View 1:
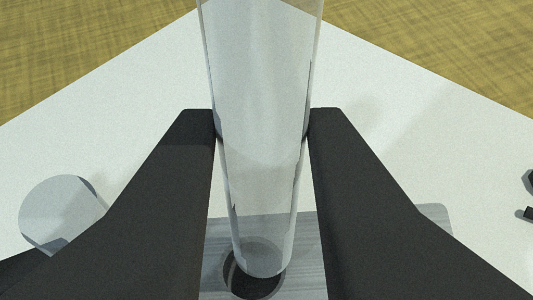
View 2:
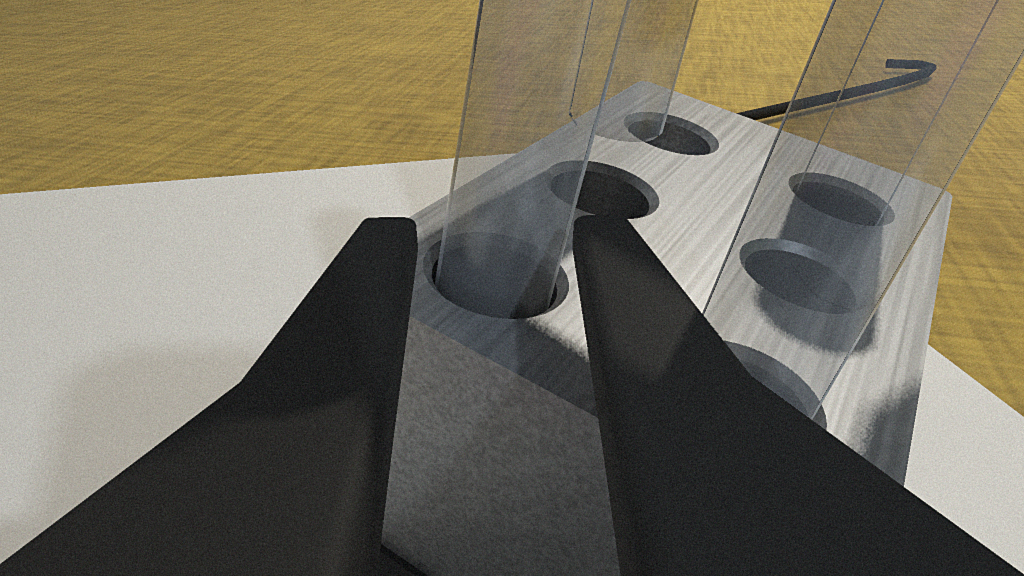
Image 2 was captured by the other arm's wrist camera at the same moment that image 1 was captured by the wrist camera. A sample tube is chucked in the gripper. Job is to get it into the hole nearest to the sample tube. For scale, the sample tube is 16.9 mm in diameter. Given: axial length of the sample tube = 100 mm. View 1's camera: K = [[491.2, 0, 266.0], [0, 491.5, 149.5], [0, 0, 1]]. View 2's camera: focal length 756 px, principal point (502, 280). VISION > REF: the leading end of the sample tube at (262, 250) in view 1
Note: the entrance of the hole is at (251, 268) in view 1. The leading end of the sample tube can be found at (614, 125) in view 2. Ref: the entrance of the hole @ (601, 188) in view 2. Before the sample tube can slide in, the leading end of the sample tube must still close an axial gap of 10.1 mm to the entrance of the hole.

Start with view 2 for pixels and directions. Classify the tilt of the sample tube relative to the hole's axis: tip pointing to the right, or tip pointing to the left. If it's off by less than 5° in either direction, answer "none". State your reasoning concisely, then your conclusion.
Tip at (614, 125)
20 mm back along its center line: (642, 9)
If it were straight, that would be at (646, 12)
The difference has a component of 4.8 px to the left
At about 6.14 px/mm, that's 4.8 / 6.14 = 0.8 mm
Its rear end leans asin(0.8 / 20) = 2° that way, so its tip points to the right
Final answer: none
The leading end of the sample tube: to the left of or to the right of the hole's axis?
left
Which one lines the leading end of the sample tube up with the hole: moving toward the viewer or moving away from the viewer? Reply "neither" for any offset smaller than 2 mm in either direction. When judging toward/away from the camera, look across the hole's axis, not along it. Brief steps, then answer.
View 2: tip at (614, 125), hole at (601, 188)
View 1: tip at (262, 250), hole at (251, 268)
Let g be the gap along the axis, d the offset away from view 2's camera, and s the offset to the right in view 2
s ≈ -0.9 mm
In view 2 it looks 11.1 mm out along the axis: 0.9 g + 0.44 d = 11.1
In view 1 it looks 4.5 mm across the axis (right is positive): 1.0 d + 0.07 s = 4.5
Solving: g = 10.1 mm, d = 4.6 mm
Final answer: toward
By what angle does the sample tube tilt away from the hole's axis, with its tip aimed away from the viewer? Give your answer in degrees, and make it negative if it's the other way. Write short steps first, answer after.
Tip at (614, 125)
20 mm back along its center line: (642, 9)
If it were straight, that would be at (646, 12)
The difference has a component of 2.1 px away from the viewer
At about 1.49 px/mm, that's 2.1 / 1.49 = 1.4 mm
Its rear end leans asin(1.4 / 20) = 4° that way, so its tip points toward the viewer
Final answer: -4
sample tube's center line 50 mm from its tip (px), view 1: (261, 163)
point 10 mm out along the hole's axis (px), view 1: (249, 259)
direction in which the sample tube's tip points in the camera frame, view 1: [0.00, 0.54, 0.84]
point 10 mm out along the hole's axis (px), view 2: (616, 137)
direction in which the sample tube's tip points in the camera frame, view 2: [-0.16, 0.85, 0.50]
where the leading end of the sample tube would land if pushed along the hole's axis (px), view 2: (600, 176)
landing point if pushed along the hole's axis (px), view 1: (264, 260)
